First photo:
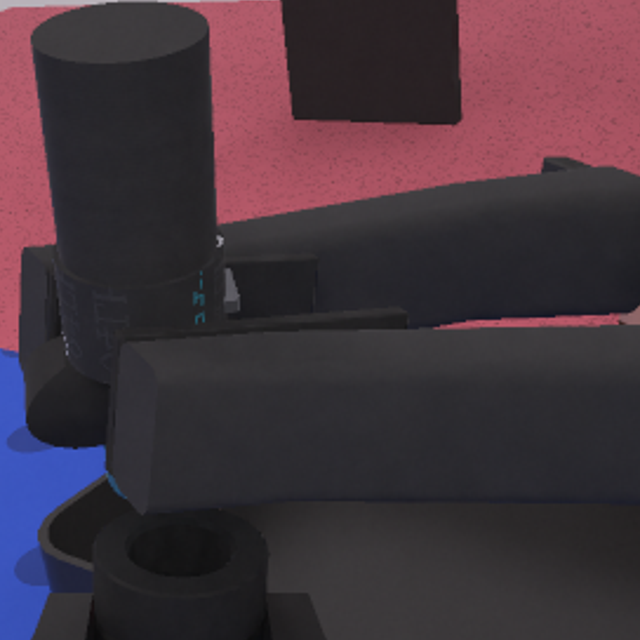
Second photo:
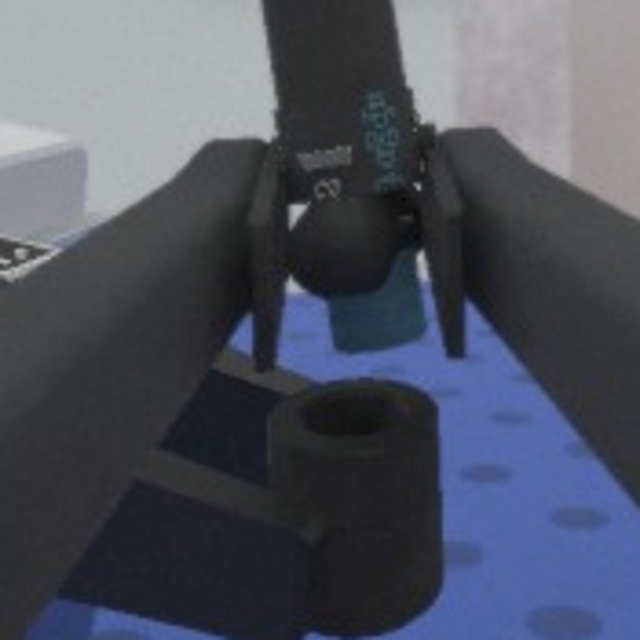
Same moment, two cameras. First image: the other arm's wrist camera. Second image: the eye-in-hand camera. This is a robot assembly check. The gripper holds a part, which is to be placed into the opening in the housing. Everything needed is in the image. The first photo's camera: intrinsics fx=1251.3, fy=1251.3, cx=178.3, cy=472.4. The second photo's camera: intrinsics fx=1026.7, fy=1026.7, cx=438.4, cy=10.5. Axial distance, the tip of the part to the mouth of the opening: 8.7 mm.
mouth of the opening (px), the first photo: [180, 546]
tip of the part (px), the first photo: [157, 474]
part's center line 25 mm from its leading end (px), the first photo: [143, 302]
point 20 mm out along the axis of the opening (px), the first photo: [184, 404]
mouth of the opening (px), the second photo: [353, 411]
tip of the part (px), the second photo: [381, 339]
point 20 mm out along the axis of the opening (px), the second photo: [347, 261]
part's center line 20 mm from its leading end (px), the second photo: [357, 189]
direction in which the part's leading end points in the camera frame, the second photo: [0.16, 0.98, -0.07]
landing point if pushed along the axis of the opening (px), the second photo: [383, 404]
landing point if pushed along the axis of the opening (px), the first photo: [157, 533]
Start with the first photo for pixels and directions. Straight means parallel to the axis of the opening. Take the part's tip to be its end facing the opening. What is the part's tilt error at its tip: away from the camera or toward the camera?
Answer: The tip is off by 9.6° away from the camera.
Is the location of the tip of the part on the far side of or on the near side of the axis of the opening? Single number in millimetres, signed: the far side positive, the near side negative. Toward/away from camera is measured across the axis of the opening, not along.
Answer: 3
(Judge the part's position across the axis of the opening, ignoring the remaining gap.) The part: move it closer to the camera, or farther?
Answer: Closer
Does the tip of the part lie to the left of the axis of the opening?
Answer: yes
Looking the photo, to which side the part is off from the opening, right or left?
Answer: Left
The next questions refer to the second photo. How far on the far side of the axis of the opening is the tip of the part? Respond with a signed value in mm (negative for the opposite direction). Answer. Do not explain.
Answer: 2
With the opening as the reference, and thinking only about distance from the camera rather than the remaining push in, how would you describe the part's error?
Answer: Further from the camera than the target
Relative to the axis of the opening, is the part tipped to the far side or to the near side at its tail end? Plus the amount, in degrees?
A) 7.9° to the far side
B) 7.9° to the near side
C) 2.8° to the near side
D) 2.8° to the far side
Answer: A
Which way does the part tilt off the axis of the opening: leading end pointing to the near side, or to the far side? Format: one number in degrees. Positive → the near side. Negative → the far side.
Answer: 7.9
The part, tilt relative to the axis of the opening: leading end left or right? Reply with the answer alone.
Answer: right
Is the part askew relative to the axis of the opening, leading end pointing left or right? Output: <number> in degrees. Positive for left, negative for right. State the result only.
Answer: -7.0
